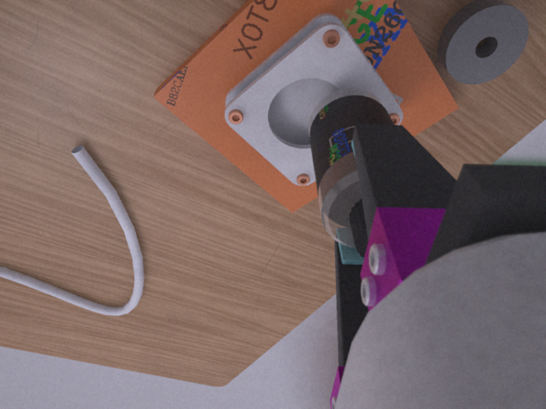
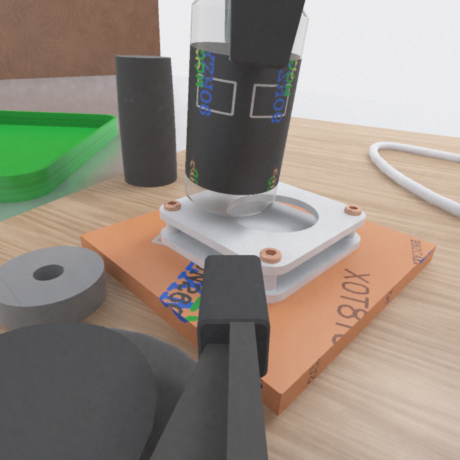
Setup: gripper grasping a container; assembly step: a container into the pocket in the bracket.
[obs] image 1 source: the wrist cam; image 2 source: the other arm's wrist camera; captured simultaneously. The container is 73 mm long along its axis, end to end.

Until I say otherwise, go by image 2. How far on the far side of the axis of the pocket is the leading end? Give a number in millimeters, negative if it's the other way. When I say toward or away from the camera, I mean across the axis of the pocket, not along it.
-1
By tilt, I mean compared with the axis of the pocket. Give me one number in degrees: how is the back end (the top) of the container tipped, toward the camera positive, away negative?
+4.8°
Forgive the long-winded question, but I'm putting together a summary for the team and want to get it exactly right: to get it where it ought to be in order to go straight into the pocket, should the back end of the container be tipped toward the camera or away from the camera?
Away
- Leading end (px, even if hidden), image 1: [347, 123]
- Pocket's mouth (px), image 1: [307, 115]
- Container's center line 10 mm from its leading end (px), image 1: [350, 135]
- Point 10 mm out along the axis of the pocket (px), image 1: [310, 128]
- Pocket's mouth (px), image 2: [272, 211]
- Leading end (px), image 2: [229, 196]
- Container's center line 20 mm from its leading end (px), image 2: [235, 143]
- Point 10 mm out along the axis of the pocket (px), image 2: [275, 186]
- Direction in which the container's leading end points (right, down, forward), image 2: [-0.10, 0.84, 0.54]
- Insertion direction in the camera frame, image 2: [-0.04, 0.89, 0.46]
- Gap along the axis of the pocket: 6 mm
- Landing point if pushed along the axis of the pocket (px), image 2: [229, 210]
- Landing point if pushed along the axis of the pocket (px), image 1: [344, 117]
